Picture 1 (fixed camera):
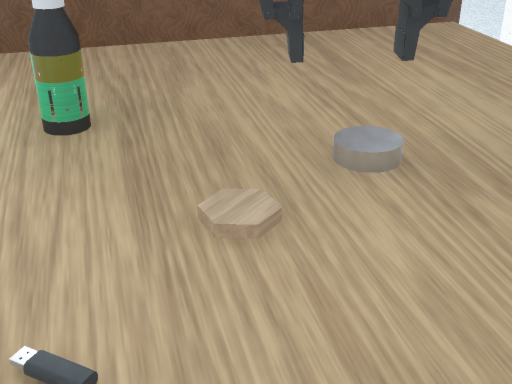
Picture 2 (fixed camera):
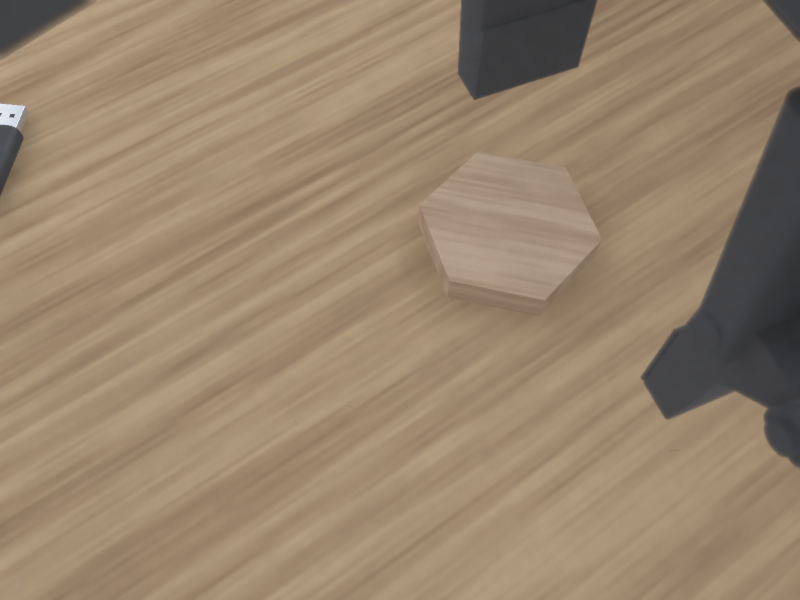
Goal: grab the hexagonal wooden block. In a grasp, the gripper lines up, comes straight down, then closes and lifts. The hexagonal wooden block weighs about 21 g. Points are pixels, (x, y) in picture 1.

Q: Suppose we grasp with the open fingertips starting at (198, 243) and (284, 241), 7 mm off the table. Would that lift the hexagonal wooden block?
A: No
